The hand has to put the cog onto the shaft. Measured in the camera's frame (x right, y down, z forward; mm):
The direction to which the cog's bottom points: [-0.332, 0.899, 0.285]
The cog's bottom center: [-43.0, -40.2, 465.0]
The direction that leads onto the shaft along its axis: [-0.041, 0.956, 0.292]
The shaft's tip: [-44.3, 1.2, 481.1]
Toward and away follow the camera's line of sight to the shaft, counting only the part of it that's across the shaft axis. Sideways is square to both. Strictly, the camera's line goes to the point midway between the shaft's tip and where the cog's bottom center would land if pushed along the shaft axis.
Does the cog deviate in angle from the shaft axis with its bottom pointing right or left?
Left
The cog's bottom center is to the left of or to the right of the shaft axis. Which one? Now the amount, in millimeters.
0.8 mm left
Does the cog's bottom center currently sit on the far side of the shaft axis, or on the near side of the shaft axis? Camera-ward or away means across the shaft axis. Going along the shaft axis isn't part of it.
Near side
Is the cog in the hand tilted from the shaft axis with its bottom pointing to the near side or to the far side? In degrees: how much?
2.1° to the far side
